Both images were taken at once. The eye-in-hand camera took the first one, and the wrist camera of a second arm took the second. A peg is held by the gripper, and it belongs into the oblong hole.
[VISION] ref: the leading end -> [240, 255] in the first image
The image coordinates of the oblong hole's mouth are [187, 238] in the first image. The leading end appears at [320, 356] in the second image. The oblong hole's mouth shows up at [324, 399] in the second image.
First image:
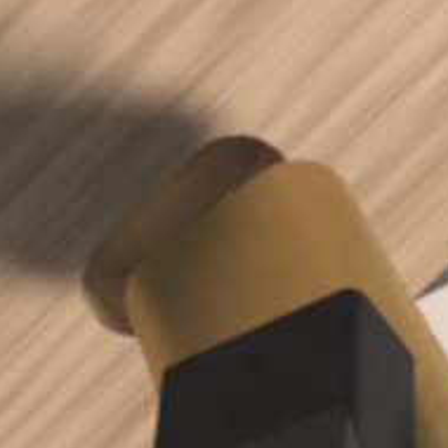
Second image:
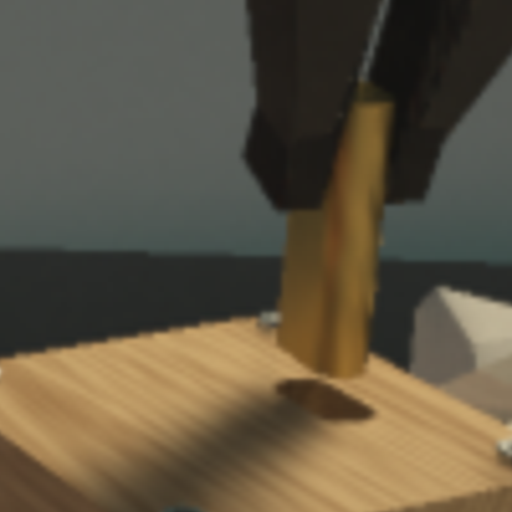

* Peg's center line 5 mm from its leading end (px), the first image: [259, 296]
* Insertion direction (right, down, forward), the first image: [-0.29, -0.57, 0.77]
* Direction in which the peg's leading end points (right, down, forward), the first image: [-0.29, -0.59, 0.75]
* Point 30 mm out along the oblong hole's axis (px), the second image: [341, 164]
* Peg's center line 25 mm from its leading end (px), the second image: [340, 160]
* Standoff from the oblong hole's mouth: 4.8 mm
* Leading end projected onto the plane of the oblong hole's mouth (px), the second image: [318, 392]
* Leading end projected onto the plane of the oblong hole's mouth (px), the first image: [222, 219]
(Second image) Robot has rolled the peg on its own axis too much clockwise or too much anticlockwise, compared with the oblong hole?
clockwise
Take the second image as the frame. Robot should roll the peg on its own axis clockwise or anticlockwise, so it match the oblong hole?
anticlockwise
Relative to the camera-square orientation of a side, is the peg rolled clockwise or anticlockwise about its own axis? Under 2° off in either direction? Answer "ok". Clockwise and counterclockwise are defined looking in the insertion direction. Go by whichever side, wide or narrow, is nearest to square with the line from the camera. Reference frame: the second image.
Anticlockwise
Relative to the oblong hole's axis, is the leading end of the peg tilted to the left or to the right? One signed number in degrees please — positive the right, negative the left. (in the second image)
-1
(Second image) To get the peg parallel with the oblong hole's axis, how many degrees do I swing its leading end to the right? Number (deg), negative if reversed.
1
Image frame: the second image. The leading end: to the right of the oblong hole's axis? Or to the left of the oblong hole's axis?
Left
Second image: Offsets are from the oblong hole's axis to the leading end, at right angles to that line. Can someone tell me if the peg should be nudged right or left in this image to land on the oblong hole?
It should be nudged right.
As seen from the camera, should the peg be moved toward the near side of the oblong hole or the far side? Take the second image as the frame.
near
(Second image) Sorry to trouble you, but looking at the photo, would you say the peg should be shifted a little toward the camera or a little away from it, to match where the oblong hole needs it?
toward
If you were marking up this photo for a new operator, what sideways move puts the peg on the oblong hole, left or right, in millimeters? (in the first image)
Left, 2.5 mm
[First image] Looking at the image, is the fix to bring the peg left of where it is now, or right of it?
The fix is to bring it left.
